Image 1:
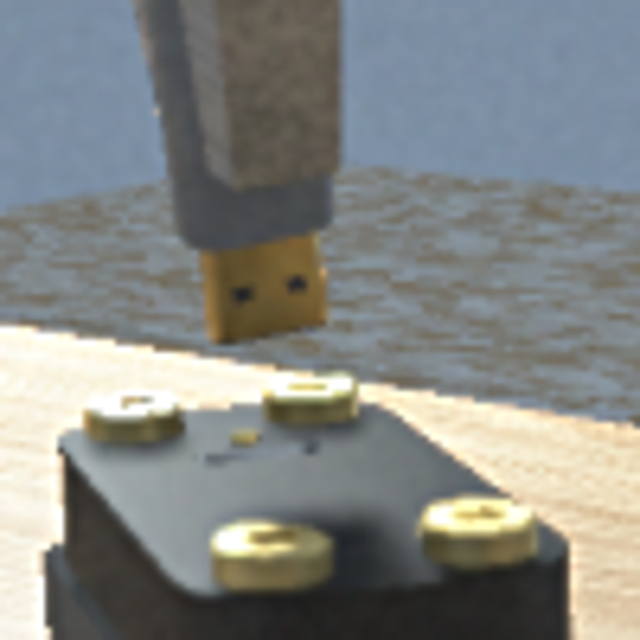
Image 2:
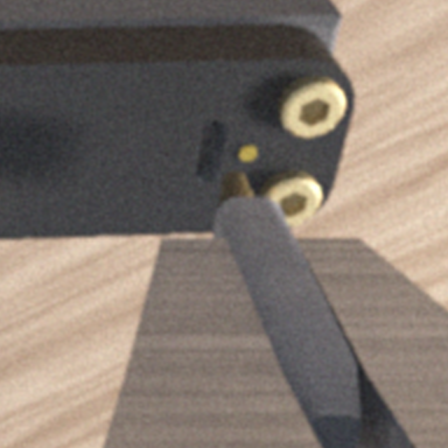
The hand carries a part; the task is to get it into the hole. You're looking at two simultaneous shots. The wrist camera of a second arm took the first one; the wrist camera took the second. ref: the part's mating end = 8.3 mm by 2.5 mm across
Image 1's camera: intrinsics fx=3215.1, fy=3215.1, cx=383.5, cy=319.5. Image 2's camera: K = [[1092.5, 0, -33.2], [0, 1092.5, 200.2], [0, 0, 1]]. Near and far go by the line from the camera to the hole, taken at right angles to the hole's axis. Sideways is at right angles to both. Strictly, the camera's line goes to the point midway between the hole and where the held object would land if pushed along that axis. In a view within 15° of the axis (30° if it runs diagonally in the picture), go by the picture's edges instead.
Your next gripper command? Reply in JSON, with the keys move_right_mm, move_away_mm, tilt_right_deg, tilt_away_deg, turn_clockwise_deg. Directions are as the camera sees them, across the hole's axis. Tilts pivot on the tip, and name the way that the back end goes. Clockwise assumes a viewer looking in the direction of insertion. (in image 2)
{"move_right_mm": 0.5, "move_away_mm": -1.1, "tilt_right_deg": 1, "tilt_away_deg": 7, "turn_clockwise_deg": 1}

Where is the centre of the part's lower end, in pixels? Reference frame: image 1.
[270, 332]

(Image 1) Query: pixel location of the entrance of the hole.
[258, 453]

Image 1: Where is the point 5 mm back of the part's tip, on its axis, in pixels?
[261, 260]

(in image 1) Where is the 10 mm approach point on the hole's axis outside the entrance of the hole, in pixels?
[251, 306]

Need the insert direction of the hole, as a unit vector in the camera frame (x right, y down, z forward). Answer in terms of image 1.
[0.04, 0.98, 0.19]

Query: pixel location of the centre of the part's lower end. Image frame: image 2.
[229, 203]

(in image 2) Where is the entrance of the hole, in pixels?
[211, 152]

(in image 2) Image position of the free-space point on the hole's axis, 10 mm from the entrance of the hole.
[235, 204]

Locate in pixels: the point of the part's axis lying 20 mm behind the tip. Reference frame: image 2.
[274, 311]

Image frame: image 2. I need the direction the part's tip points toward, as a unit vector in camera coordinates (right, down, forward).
[0.00, -0.50, 0.87]

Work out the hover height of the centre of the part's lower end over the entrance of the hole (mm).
8

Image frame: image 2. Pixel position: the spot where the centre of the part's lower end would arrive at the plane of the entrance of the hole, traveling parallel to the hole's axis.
[210, 161]

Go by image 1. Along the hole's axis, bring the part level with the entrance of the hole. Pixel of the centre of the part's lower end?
[276, 451]

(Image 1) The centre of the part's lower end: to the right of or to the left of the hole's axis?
Right
